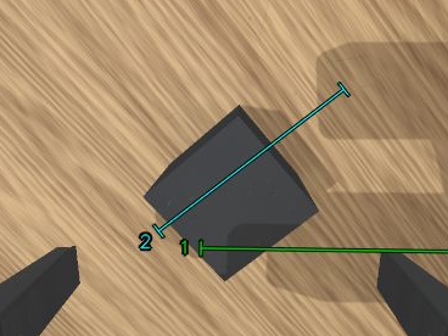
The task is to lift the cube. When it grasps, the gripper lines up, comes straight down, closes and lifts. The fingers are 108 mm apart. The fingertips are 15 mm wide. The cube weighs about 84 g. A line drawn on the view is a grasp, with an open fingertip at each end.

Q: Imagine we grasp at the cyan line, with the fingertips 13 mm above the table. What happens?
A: It's held firmly, and lifts cleanly.
